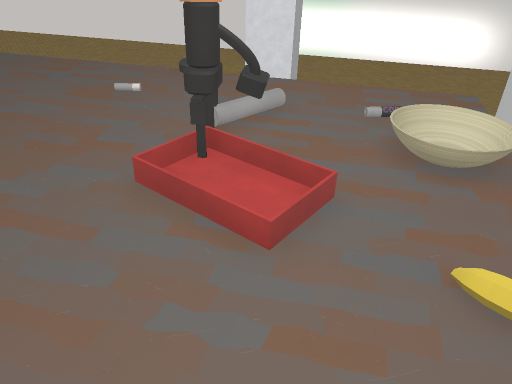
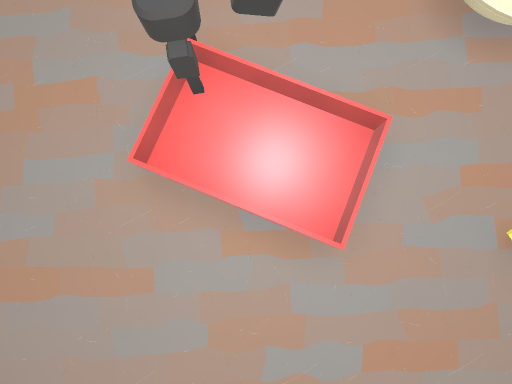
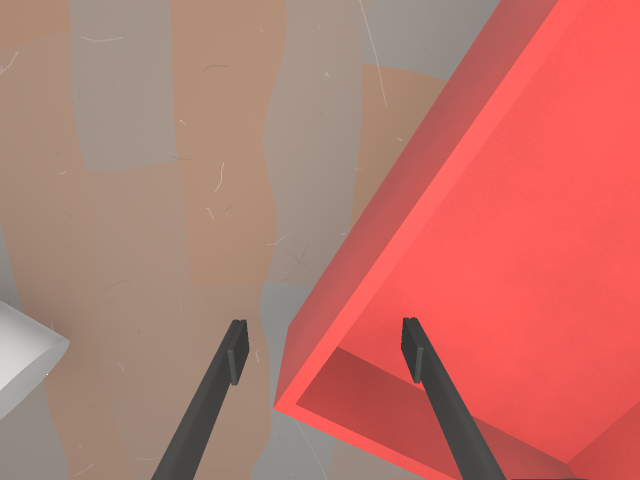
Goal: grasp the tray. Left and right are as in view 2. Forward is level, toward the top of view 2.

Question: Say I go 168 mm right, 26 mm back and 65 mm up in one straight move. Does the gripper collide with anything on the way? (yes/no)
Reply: no
